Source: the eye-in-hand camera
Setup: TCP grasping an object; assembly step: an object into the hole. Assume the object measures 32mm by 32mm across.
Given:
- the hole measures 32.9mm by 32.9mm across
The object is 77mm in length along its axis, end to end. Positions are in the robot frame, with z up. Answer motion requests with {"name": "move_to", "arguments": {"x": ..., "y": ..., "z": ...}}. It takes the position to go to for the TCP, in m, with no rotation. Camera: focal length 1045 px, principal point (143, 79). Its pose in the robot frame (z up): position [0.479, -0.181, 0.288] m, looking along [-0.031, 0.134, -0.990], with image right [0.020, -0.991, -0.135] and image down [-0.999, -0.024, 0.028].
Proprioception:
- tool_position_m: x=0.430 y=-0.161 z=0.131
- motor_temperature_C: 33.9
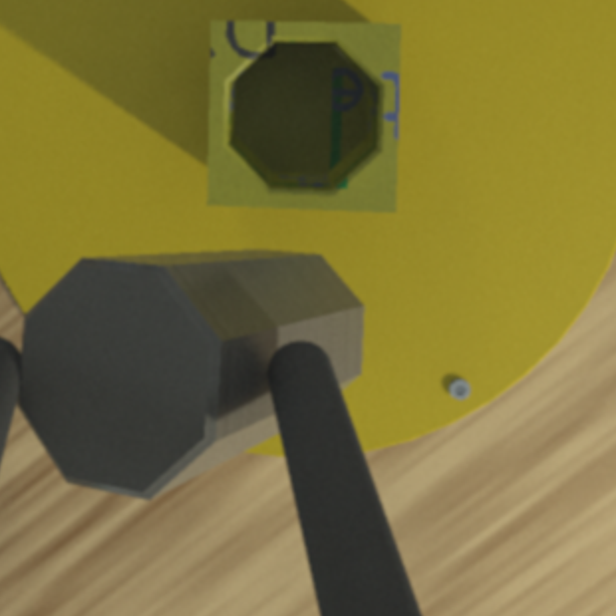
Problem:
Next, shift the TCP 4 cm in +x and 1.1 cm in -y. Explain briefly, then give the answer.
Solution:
Now at x=0.430 y=-0.161 z=0.131
Move by x=0.040 y=-0.011 z=0.000
x: 0.430 + 0.040 = 0.470
y: -0.161 - 0.011 = -0.172
z: 0.131 + 0.000 = 0.131
So: {"name": "move_to", "arguments": {"x": 0.470, "y": -0.172, "z": 0.131}}

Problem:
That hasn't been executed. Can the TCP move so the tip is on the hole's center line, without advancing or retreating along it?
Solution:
{"name": "move_to", "arguments": {"x": 0.473, "y": -0.163, "z": 0.131}}

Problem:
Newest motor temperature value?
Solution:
33.9 C
